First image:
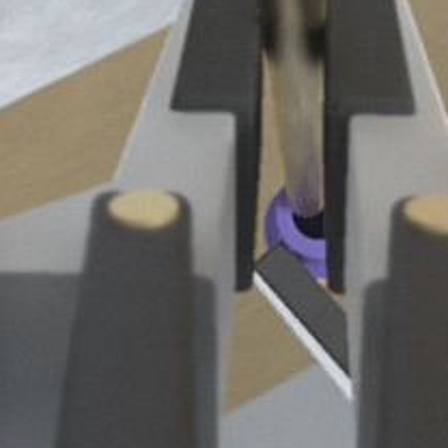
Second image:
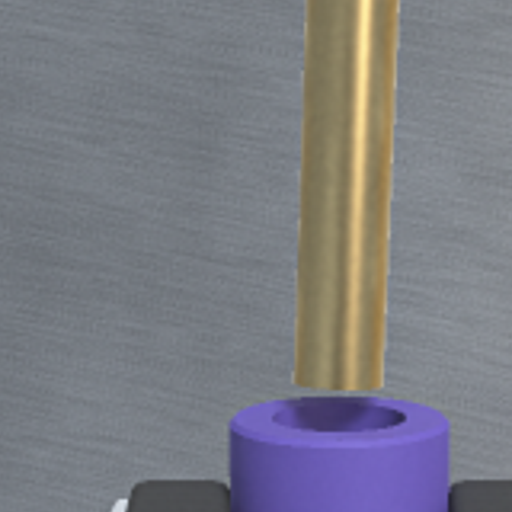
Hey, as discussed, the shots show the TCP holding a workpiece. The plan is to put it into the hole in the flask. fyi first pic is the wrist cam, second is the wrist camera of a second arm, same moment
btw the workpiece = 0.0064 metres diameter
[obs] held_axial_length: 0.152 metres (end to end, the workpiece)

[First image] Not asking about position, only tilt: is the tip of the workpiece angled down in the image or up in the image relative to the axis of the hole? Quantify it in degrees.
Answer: 5° down

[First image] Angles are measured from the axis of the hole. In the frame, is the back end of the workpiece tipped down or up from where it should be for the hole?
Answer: up

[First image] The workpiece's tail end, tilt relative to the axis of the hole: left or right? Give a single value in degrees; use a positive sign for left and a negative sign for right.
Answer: 1

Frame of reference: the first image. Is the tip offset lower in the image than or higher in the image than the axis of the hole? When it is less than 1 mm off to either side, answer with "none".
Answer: Higher
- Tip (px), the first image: (306, 198)
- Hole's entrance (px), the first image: (319, 213)
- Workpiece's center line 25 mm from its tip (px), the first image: (304, 170)
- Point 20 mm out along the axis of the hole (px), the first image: (321, 203)
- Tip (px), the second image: (338, 384)
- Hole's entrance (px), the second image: (339, 417)
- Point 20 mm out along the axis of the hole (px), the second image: (339, 120)
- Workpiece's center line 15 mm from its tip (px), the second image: (346, 166)
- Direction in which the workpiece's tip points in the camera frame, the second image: [-0.04, 0.97, 0.24]
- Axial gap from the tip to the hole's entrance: 2 mm
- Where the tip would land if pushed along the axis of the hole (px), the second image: (338, 407)
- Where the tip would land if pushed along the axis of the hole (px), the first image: (306, 199)

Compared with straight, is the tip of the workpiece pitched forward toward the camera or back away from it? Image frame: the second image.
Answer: The tip is pitched forward toward the camera.
